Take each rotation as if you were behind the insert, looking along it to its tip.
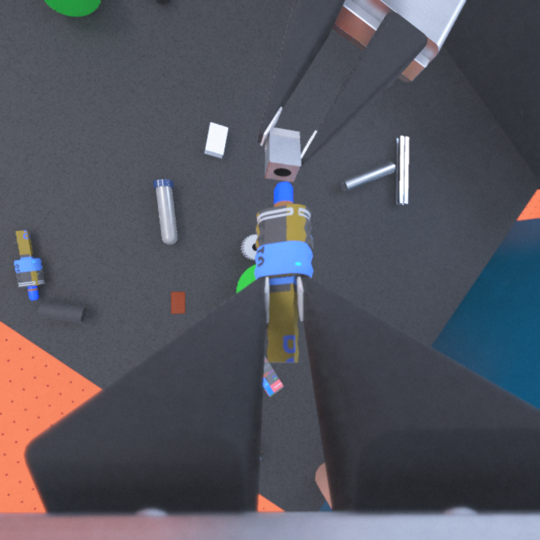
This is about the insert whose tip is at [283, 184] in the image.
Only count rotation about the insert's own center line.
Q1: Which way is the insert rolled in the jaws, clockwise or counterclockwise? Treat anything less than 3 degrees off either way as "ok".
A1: counterclockwise
